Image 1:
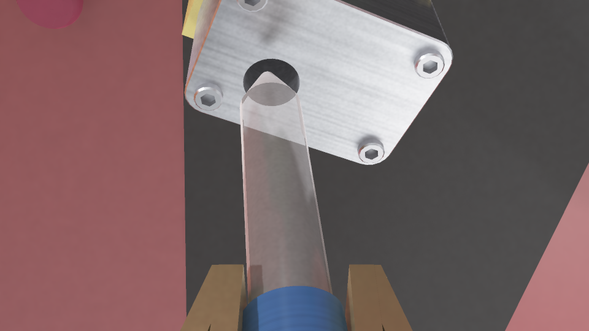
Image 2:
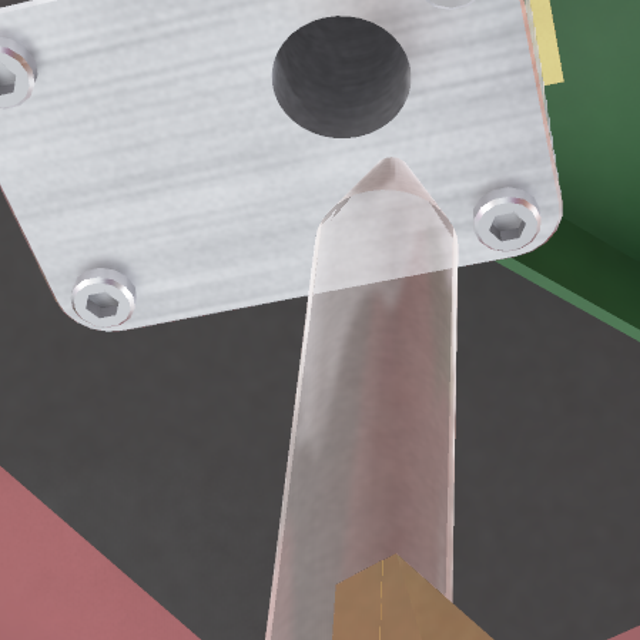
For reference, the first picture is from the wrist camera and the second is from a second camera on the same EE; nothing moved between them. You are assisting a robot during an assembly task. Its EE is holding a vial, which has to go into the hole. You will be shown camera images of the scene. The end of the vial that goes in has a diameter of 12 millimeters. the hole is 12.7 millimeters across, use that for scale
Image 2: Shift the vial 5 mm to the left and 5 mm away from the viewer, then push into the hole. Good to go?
No. That move goes the wrong way. Swing the vial's rear end 3° to the right and 2° toward the viewer, pivoting on its tip. Move the vial 5 mm to the left and 5 mm toward the viewer. Then guide it straight in.
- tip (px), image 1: x=267, y=77
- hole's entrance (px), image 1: x=271, y=83
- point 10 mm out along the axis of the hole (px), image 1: x=271, y=109
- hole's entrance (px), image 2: x=341, y=79
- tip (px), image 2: x=391, y=170
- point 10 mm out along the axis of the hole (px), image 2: x=339, y=139
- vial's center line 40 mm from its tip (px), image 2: x=367, y=511
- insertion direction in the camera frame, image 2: [0.03, -0.67, 0.74]
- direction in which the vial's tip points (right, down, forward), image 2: [0.07, -0.70, 0.71]
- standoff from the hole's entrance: 8 mm
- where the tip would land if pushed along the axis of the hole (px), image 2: x=391, y=123
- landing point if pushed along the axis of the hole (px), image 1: x=267, y=57

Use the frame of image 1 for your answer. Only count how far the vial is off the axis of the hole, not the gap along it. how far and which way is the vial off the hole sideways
1 mm left

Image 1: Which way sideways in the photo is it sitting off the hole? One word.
left
